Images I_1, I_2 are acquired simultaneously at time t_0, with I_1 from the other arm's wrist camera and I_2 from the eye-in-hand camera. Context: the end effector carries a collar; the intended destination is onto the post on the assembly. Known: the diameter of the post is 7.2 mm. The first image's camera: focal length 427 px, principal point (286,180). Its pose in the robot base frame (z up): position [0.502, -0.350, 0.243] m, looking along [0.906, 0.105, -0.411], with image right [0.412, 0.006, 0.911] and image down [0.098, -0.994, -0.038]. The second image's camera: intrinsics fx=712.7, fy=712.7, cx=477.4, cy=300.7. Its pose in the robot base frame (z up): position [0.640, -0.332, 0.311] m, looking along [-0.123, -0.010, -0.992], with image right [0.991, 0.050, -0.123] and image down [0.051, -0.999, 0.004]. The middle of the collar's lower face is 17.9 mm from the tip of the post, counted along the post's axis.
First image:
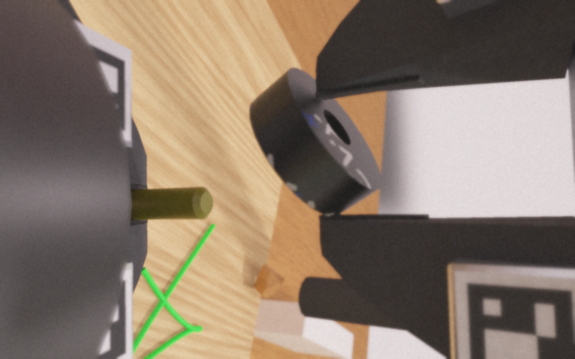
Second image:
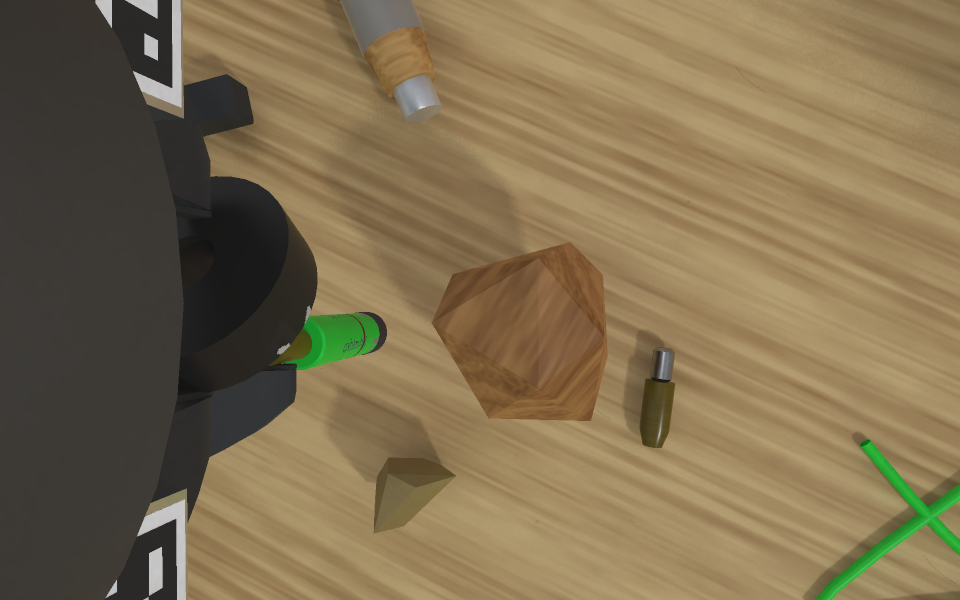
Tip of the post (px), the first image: (207,202)
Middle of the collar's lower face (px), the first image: (298,156)
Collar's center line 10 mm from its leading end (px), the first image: (334,129)
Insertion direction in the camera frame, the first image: [-0.91, 0.04, 0.41]
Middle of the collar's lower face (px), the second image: (222,300)
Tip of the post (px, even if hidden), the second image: (223,355)
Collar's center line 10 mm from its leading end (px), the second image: (187,265)
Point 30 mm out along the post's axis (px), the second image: (119,372)
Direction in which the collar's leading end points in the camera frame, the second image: [0.19, 0.50, 0.84]
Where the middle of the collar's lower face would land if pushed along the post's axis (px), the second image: (270,300)
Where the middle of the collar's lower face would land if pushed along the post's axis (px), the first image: (228,160)
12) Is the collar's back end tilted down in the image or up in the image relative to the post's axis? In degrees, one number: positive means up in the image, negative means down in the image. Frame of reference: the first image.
30.4
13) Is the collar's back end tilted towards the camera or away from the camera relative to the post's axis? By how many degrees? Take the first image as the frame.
Towards, 3.5°
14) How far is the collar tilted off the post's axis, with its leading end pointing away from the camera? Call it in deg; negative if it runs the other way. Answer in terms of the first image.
3.5
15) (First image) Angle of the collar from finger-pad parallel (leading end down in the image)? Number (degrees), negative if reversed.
30.1
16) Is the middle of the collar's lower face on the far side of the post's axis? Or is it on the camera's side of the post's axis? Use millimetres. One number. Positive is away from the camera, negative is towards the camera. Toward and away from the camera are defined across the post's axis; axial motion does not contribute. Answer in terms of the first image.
9.6
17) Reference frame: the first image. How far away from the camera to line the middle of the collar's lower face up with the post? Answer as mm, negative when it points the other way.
-9.6
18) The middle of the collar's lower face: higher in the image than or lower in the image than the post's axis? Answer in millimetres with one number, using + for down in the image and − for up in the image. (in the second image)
-9.1
